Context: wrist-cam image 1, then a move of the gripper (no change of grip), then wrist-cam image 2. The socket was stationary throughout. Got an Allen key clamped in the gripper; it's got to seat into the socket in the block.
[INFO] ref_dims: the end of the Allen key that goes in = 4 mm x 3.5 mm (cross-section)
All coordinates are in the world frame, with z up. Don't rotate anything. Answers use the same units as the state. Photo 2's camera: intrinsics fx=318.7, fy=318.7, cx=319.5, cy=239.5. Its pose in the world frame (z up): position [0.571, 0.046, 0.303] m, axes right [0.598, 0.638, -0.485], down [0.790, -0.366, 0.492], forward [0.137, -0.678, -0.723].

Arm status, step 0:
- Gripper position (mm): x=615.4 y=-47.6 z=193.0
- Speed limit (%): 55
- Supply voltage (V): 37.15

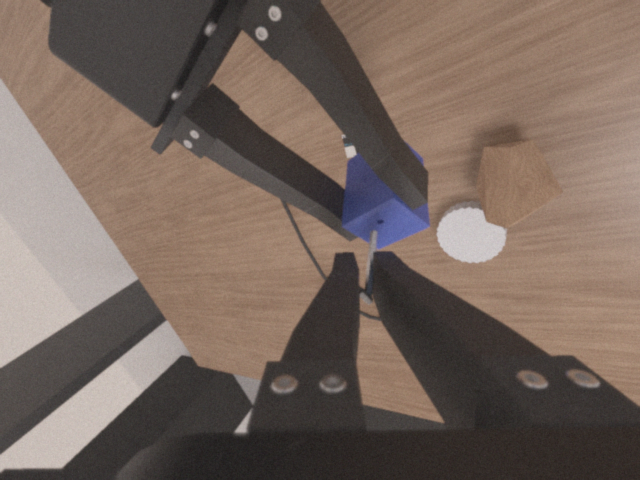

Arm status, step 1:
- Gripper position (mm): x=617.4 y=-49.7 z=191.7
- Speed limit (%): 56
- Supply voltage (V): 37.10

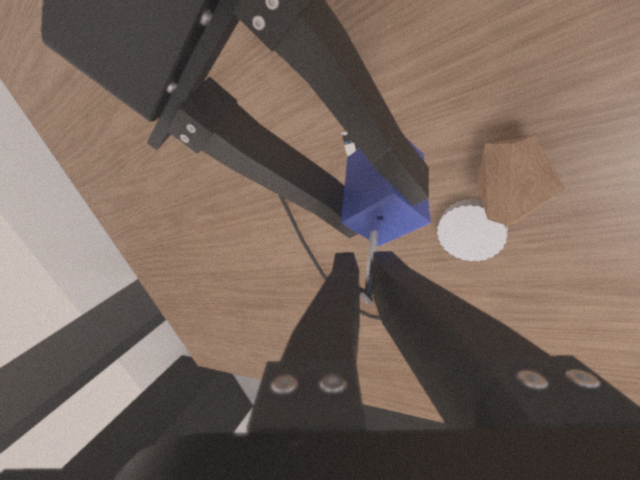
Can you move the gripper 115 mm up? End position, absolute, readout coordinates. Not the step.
x=617.4 y=-49.7 z=306.7
